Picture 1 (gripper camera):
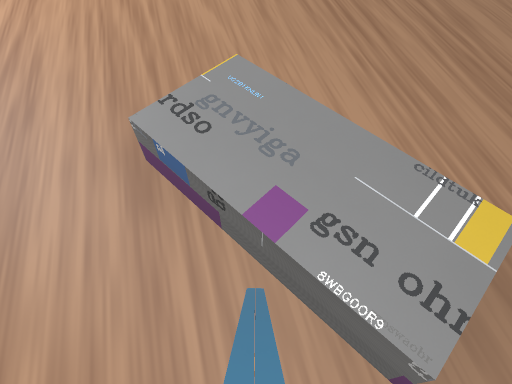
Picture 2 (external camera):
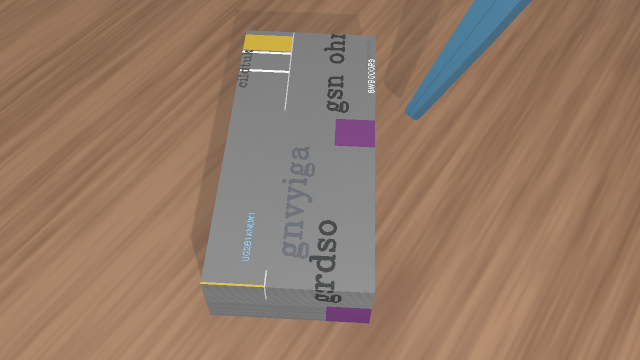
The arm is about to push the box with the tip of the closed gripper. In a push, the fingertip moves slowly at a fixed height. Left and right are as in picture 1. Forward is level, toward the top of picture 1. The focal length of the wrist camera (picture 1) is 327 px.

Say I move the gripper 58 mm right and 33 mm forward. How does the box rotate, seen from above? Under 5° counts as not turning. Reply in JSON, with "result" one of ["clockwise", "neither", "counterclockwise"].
{"result": "counterclockwise"}

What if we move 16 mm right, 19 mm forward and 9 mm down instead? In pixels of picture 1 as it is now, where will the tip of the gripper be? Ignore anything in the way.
(292, 259)

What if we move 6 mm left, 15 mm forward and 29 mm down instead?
(242, 284)

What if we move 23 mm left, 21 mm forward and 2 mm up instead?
(200, 246)
